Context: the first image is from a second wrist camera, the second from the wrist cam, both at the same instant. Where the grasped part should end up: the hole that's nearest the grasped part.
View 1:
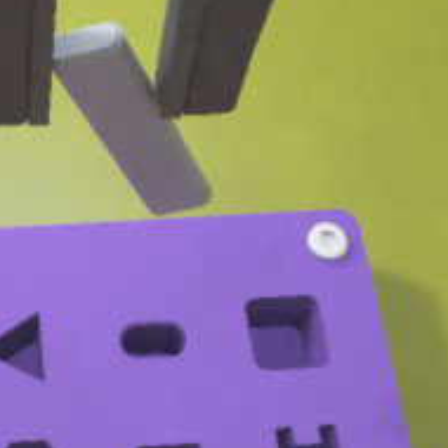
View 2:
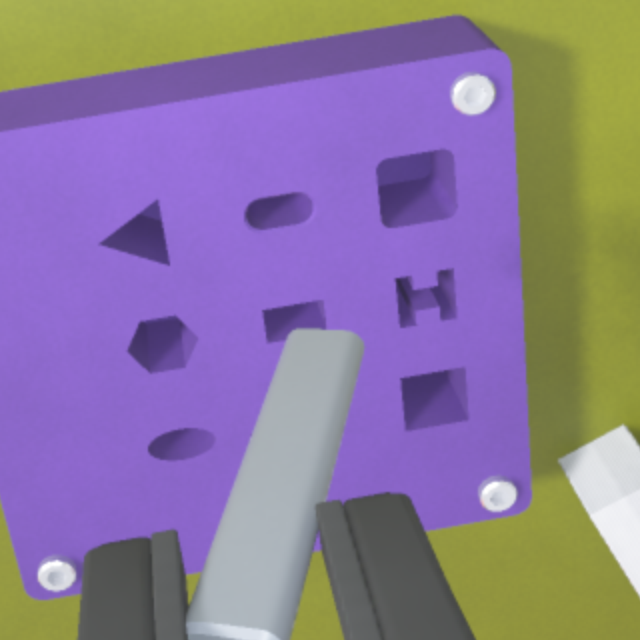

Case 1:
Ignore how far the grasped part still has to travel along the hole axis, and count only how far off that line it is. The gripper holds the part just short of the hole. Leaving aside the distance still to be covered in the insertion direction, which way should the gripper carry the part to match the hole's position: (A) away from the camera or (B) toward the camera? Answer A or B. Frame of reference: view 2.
A

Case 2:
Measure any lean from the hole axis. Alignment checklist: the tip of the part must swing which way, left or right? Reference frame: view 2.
left

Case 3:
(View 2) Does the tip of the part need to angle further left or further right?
Further left

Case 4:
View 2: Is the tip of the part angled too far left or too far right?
Too far right
